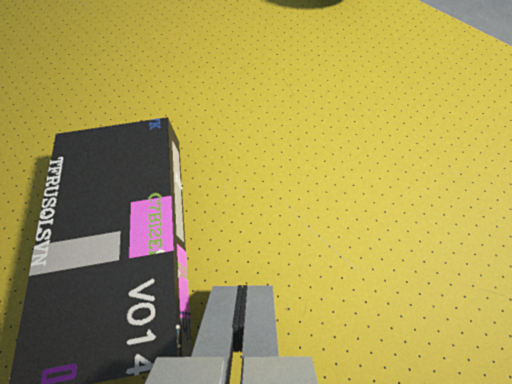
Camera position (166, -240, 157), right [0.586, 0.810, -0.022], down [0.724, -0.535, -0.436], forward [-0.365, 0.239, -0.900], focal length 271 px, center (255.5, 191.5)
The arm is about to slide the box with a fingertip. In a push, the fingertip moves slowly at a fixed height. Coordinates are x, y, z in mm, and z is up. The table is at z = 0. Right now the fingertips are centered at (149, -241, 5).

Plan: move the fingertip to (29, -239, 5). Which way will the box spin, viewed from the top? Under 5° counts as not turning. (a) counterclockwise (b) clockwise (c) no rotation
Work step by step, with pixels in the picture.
The push goes from (243, 295) to (146, 142).
In the picture, it goes mostly up.
The center of mass is at (116, 234). Projected to the push's height, it's at (123, 238).
The push's line passes right of the center of mass.
Pushing up, right of the center of mass, turns it counterclockwise.
Answer: a

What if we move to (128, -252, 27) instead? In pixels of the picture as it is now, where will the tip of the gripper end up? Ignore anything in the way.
(194, 266)

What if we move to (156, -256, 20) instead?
(223, 326)

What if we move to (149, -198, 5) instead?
(306, 247)

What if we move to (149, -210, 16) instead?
(291, 256)
